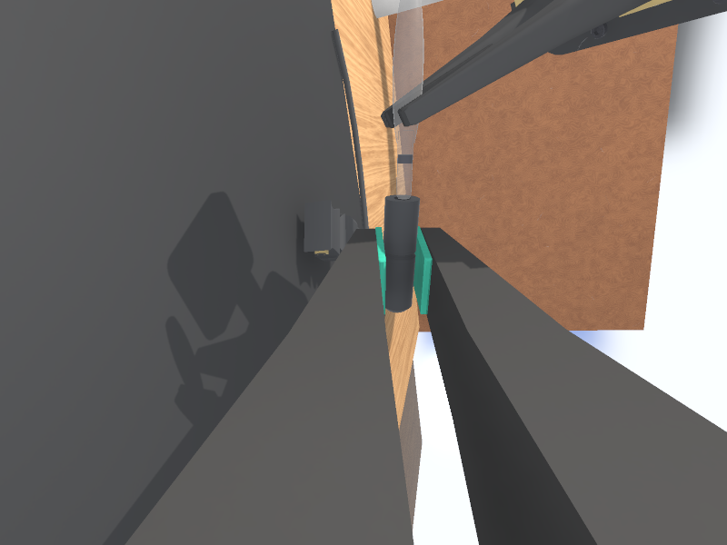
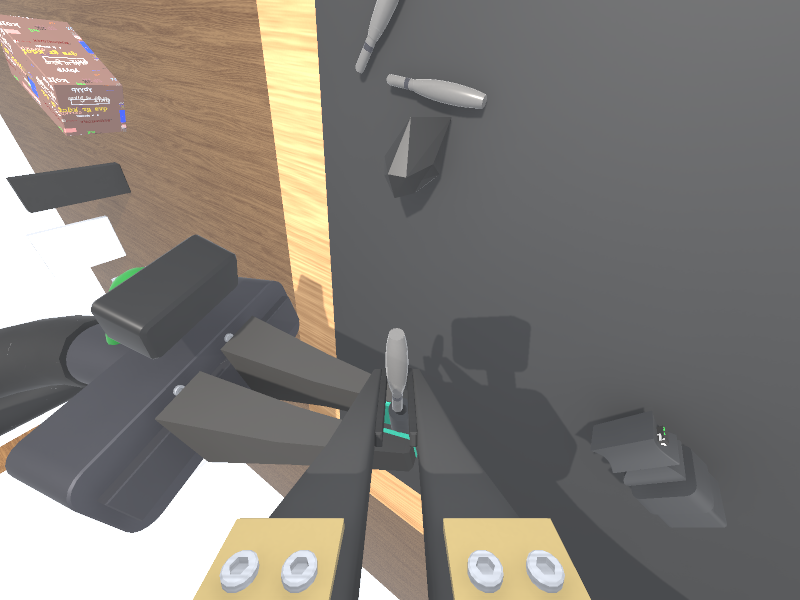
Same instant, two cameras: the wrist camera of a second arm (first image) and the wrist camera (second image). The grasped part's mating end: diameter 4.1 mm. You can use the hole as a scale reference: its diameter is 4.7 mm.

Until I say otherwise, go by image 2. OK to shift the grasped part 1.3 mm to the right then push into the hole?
Not yet. Swing the grasped part's tail end 3 degrees to the left, pivoting on its tip. Then make that move, and guide it straight in.
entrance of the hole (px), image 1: (402, 198)
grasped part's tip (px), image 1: (403, 198)
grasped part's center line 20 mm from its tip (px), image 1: (406, 119)
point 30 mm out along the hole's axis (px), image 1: (409, 76)
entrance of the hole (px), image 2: (400, 409)
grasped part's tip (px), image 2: (397, 408)
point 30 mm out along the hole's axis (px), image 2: (396, 366)
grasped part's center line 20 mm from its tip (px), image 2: (397, 381)
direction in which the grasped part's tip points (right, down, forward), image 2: [0.00, 0.72, 0.69]
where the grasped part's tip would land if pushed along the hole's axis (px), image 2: (397, 408)
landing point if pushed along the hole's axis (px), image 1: (403, 199)
